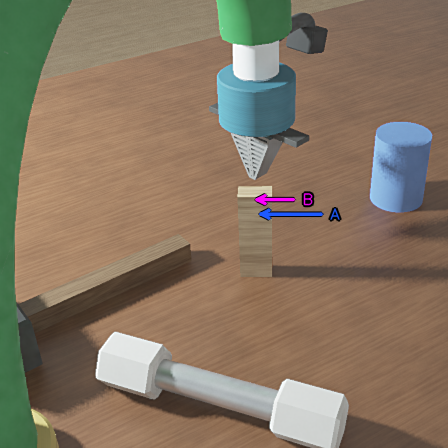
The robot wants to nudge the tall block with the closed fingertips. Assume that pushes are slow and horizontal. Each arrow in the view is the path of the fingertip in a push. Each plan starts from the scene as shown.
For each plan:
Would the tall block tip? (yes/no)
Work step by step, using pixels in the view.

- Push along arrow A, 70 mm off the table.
Center of mass: (255, 232)
Path: (321, 214) to (261, 214)
The push is 70 mm up, and the edge of the base is 16 mm past the center of mass.
Tipping takes table friction over about 0.2, and most tables have more.
Answer: yes

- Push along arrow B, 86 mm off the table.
Center of mass: (255, 232)
Path: (293, 199) to (257, 199)
The push is 86 mm up, and the edge of the base is 16 mm past the center of mass.
Tipping takes table friction over about 0.2, and most tables have more.
Answer: yes
